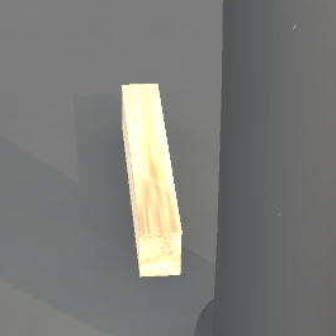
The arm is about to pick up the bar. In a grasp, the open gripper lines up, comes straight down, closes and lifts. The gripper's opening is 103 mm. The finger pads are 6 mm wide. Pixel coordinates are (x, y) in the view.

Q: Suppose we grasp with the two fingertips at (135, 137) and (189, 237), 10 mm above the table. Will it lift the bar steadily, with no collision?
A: No.
